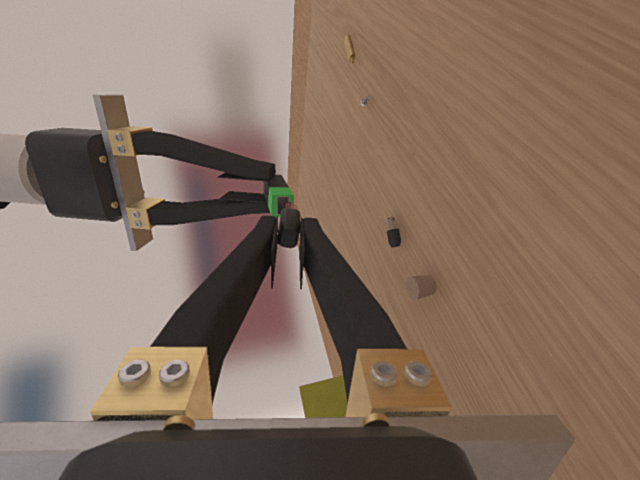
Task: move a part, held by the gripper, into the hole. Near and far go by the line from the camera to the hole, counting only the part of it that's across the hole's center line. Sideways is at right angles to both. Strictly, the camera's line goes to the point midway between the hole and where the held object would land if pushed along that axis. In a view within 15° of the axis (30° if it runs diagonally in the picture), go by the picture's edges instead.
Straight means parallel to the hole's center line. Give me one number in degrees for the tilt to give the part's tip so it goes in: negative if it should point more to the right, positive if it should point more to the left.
+10°

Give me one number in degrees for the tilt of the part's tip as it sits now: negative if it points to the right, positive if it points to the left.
-10°

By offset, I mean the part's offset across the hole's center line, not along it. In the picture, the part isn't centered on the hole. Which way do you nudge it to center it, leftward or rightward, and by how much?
Leftward, 2 mm

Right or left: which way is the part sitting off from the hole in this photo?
right

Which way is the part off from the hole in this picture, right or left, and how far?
Right, 2 mm

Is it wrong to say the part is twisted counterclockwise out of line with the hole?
Yes

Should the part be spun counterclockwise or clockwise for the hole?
Counterclockwise

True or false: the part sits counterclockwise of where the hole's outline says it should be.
False.

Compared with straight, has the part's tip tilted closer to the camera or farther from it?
Farther from the camera.

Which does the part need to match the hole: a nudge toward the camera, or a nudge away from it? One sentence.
It needs a nudge toward the camera.

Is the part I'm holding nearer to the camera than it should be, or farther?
It's farther than it should be.

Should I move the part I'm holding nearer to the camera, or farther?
I should move it nearer.
